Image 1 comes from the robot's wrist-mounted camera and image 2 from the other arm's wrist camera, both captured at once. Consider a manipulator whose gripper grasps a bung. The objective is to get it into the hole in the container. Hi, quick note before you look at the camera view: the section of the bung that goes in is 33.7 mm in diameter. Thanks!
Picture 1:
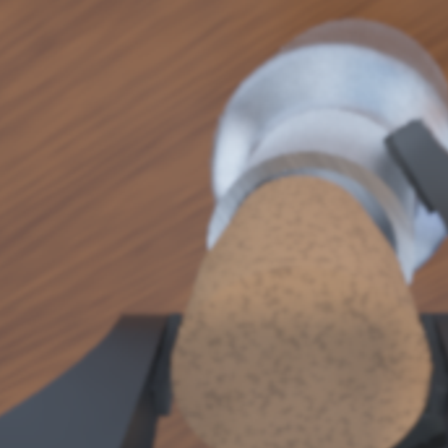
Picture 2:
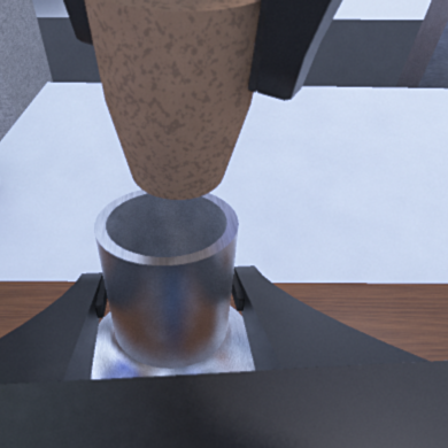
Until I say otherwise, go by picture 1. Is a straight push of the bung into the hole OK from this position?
Not yet. Tilt the bung's back end 9° left and 6° closer to the camera, pivoting on its leading end. Move the bung 2 mm right and 6 mm farther from the camera. Then guide it straight in.
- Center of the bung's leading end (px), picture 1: (301, 242)
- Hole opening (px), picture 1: (310, 254)
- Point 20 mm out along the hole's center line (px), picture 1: (297, 293)
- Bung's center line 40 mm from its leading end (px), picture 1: (301, 375)
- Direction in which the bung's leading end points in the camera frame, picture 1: [-0.02, -0.56, 0.83]
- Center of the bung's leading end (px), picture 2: (177, 169)
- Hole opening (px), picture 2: (166, 220)
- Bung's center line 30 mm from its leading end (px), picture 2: (178, 47)
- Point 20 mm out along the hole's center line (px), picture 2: (163, 151)
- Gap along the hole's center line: 12 mm
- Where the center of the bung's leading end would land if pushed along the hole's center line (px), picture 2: (178, 209)
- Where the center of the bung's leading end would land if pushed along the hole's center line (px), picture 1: (309, 221)
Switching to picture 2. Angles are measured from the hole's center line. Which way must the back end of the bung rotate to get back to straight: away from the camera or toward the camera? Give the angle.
Away from the camera, 11°
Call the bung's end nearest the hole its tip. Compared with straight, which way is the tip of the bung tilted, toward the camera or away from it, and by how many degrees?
Away from the camera, 11°
